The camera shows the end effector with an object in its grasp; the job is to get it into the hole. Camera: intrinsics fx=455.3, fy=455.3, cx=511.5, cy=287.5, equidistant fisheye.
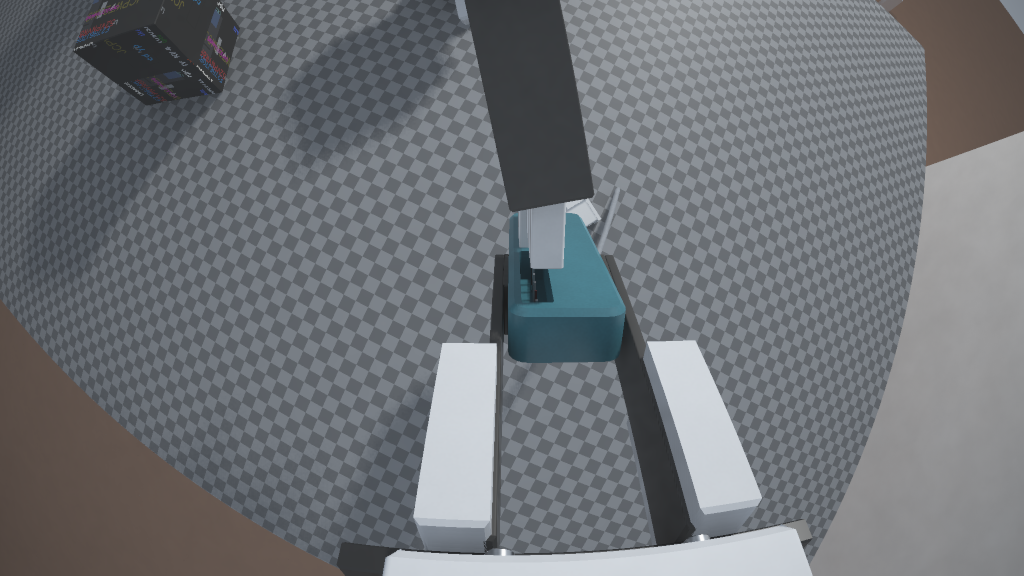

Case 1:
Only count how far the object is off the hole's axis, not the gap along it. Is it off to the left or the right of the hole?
right
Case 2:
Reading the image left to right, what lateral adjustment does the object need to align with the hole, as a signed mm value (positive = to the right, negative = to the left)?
-2.2 mm
